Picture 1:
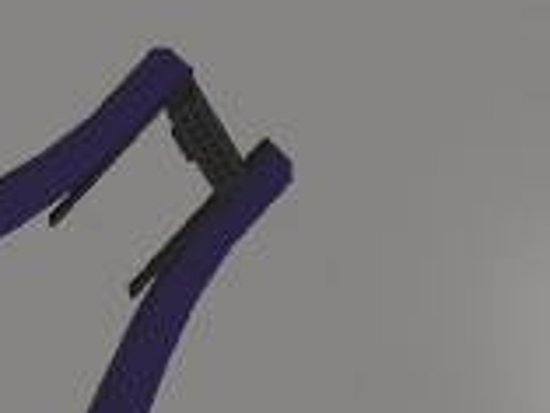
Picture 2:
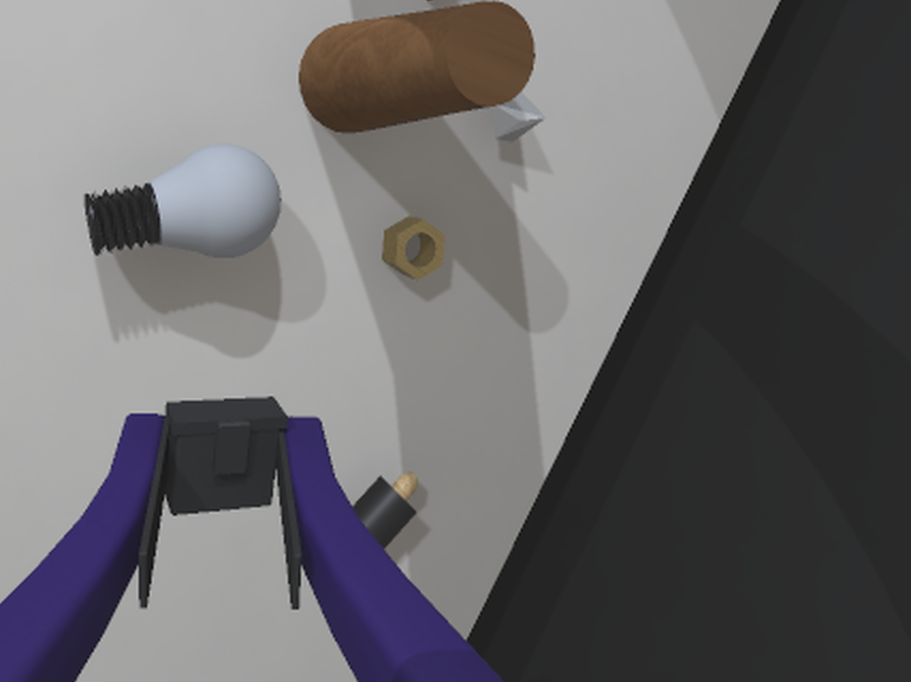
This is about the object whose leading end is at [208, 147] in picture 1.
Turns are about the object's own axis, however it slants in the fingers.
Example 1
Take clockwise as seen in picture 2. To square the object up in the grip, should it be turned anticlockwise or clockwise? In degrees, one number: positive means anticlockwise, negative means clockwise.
-16.0
